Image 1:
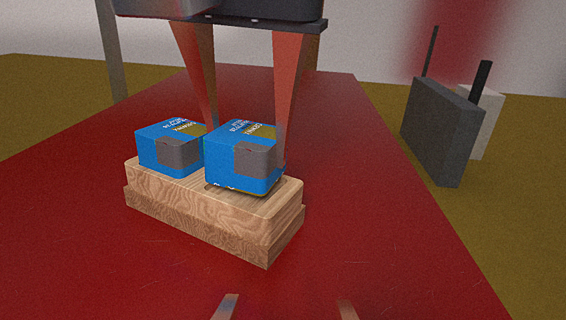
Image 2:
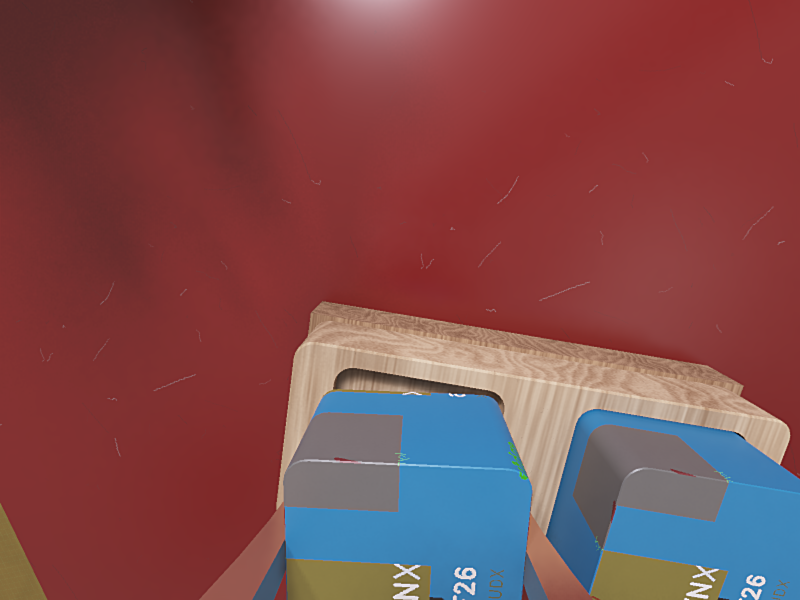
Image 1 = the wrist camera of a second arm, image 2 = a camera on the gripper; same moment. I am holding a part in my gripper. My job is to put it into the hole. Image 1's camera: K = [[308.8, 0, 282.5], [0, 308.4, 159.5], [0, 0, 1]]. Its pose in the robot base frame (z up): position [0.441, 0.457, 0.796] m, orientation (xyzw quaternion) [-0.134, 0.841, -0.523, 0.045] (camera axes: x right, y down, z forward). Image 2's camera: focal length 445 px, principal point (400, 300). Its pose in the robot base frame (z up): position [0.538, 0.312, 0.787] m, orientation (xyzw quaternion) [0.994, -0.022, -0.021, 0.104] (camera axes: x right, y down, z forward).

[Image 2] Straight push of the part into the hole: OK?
No. Twist the part 8° clockwise, as seen from its tail end. Then push it straight in.
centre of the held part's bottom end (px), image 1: (247, 174)
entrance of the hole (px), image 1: (247, 183)
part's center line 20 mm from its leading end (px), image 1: (247, 154)
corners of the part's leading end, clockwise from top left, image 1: (202, 181), (234, 155), (287, 167), (263, 198)
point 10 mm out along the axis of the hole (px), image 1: (247, 174)
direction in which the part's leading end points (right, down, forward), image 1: [-0.06, 0.89, 0.45]
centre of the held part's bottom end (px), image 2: (407, 473)
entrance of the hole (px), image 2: (407, 456)
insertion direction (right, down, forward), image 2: [0.04, -0.21, 0.98]
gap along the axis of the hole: 10.2 mm
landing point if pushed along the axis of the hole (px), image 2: (407, 456)
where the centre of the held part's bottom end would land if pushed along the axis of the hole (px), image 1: (247, 183)
